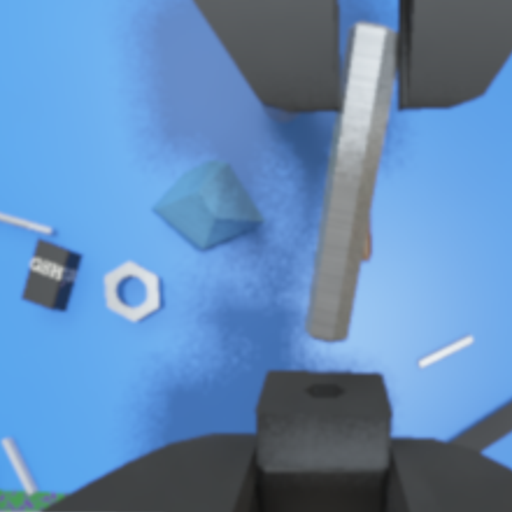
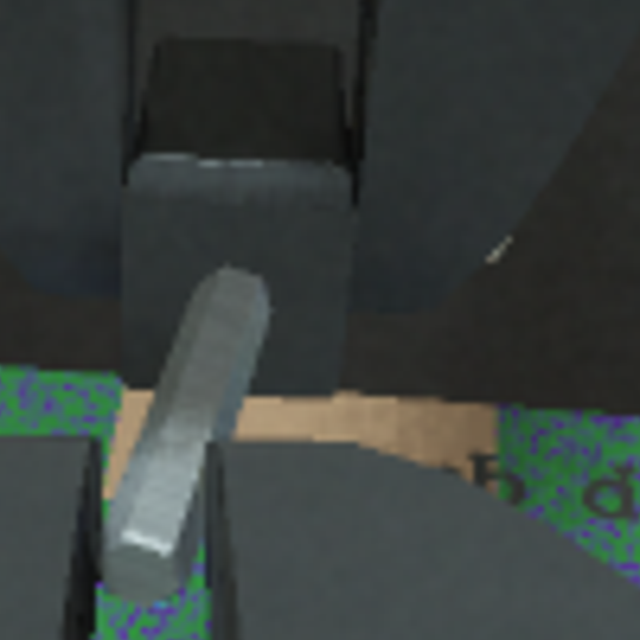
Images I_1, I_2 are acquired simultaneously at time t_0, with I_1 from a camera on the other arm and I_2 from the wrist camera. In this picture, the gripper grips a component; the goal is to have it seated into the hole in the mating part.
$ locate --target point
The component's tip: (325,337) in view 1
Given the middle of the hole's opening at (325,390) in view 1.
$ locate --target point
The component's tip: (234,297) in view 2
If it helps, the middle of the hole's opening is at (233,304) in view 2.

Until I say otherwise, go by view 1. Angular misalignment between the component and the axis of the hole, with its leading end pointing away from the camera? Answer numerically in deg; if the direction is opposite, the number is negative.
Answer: 0
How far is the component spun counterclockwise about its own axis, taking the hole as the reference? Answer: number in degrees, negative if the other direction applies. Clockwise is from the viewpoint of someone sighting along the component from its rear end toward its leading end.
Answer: -14
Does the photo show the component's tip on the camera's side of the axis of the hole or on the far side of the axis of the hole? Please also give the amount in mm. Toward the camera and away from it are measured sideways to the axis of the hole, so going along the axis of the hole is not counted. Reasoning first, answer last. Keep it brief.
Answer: View 1: leading end at (325,337), hole at (325,390)
View 2: leading end at (234,297), hole at (233,304)
Let g be the gap along the axis, d the offset away from view 1's camera, and s the offset to the right in view 1
s ≈ -0.1 mm
In view 1 it looks 6.8 mm out along the axis: 0.93 g + 0.36 d = 6.8
In view 2 it looks -0.6 mm out along the axis: 0.49 g + 0.87 d + 0.01 s = -0.6
Solving: g = 9.7 mm, d = -6.1 mm
So: Camera's side, 6.1 mm
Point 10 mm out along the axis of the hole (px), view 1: (326,322)
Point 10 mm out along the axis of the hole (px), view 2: (229,369)
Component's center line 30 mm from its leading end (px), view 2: (148,545)
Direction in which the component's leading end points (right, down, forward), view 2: [0.19, -0.56, 0.81]
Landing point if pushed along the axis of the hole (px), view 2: (237,237)
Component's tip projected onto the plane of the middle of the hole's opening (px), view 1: (324,406)
